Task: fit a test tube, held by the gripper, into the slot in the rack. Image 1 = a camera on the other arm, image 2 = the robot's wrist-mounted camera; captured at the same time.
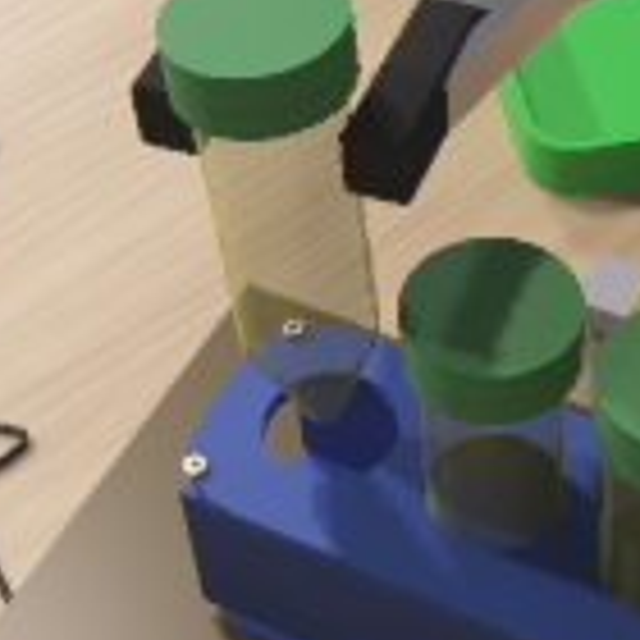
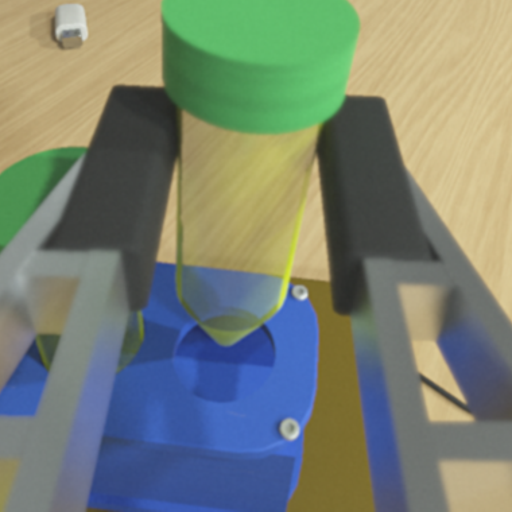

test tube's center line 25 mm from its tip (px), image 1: (307,312)

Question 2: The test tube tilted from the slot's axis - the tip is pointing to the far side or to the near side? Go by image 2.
far side
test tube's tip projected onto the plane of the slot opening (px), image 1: (327,429)
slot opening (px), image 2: (224,351)
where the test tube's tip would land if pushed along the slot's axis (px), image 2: (225,347)
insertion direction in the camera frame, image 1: [0.07, 0.69, 0.72]
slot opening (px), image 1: (330,425)
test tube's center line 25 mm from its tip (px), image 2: (233,270)
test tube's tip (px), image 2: (225,334)
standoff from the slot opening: 5.6 mm
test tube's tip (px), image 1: (324,410)

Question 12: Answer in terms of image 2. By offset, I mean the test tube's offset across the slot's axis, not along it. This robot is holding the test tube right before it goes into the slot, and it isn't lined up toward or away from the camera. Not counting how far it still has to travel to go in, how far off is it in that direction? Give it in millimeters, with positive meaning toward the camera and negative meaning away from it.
-1.1 mm

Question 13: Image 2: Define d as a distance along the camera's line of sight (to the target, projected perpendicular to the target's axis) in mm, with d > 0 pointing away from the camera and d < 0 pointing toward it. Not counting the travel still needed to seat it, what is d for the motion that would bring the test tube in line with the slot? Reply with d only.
-1.1

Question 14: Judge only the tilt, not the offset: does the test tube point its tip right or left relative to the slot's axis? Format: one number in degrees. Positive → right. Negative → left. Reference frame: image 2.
-3
